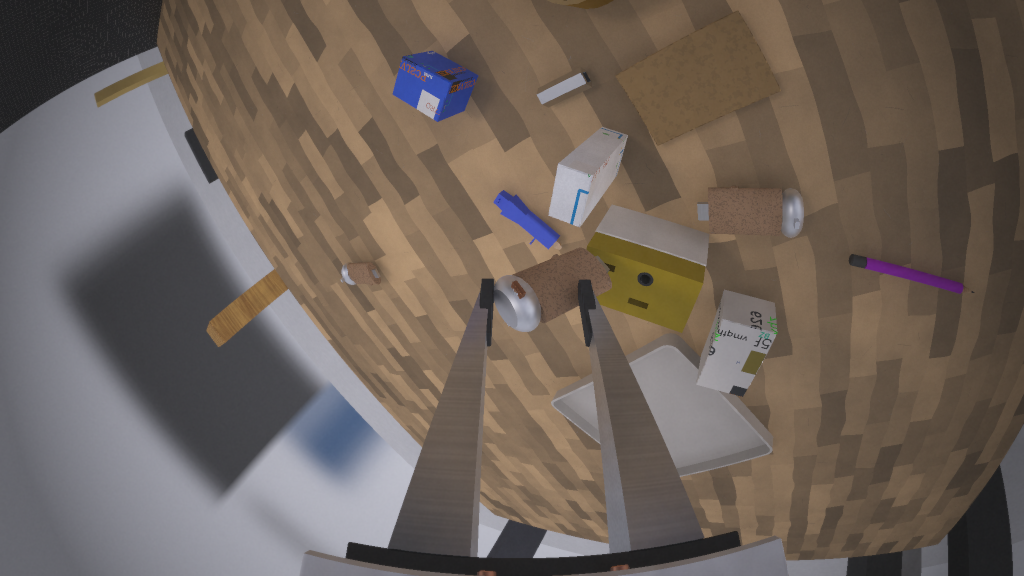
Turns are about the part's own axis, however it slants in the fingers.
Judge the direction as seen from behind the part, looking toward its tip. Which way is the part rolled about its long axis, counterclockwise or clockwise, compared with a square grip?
Clockwise
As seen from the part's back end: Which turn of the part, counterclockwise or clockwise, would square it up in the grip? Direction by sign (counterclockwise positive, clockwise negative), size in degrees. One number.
+19.0
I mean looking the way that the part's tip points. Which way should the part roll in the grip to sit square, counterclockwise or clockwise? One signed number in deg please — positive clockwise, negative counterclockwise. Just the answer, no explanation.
-19.0
